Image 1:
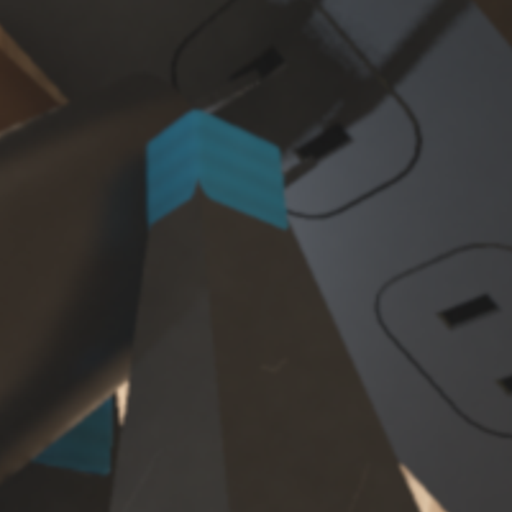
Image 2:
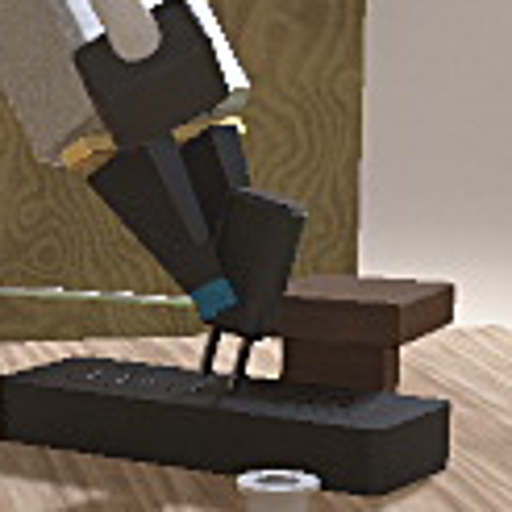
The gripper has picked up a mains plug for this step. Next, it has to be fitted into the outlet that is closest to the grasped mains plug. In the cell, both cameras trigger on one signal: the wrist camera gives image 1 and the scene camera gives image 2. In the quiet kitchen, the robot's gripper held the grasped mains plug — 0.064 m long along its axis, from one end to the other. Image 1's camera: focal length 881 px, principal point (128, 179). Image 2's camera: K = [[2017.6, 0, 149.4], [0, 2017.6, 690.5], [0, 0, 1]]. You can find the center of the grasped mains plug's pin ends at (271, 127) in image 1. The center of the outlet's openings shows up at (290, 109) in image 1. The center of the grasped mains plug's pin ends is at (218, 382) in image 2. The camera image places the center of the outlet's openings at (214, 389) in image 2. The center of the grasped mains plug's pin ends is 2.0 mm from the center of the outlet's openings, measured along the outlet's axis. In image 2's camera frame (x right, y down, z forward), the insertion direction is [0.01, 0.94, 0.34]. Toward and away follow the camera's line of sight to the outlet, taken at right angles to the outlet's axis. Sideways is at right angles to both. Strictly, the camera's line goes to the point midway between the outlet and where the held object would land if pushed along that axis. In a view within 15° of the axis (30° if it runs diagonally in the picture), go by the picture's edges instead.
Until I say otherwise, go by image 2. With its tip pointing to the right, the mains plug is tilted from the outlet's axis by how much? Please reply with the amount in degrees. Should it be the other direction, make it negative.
-15
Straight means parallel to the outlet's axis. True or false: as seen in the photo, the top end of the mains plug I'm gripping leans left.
False
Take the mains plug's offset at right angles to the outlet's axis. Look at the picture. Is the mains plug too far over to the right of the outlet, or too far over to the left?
right
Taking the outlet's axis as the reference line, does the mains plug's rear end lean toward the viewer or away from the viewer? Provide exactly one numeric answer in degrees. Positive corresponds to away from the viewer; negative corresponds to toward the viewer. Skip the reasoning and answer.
-3
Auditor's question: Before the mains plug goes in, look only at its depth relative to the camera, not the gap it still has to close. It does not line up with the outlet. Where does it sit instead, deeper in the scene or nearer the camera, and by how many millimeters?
Deeper in the scene, 2.2 mm
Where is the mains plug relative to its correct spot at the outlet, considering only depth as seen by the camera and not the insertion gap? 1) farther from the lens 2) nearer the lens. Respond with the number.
1
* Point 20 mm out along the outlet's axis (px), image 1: (233, 193)
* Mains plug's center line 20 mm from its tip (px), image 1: (174, 186)
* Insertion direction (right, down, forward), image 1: [0.44, -0.52, 0.73]
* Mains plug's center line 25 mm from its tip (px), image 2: (238, 311)
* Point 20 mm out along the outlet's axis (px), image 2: (215, 330)
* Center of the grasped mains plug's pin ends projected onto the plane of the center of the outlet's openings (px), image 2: (218, 388)
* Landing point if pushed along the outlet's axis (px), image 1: (276, 119)
